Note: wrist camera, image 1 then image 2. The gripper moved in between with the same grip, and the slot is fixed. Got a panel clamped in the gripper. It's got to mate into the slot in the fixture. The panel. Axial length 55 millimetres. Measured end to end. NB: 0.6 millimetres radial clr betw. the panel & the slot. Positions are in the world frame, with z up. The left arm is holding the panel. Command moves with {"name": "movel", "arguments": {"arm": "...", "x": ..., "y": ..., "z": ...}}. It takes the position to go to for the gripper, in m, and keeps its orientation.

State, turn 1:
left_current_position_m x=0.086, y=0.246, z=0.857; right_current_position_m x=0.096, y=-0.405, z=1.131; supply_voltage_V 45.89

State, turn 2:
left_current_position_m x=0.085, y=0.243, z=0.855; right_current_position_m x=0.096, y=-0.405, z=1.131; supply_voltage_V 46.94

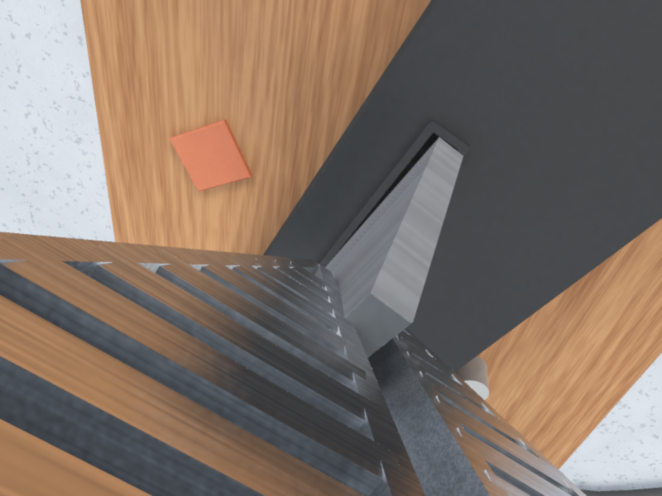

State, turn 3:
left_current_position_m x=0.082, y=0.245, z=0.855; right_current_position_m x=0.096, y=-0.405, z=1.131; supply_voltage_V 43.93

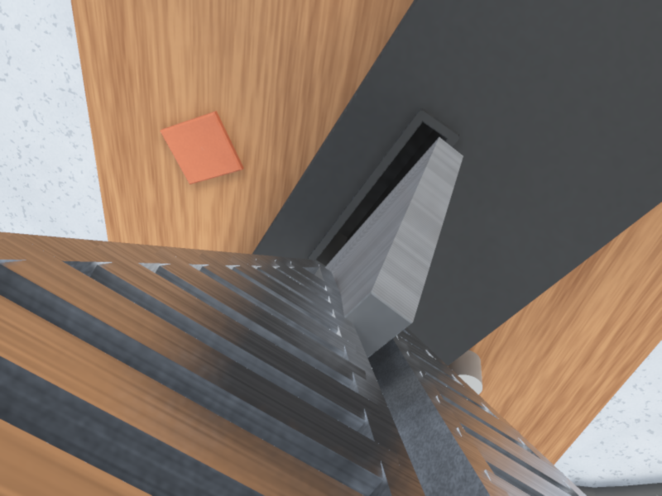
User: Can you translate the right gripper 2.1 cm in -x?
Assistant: {"name": "movel", "arguments": {"arm": "right", "x": 0.075, "y": -0.405, "z": 1.131}}

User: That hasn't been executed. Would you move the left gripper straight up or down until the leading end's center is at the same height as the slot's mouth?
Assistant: {"name": "movel", "arguments": {"arm": "left", "x": 0.082, "y": 0.245, "z": 0.837}}
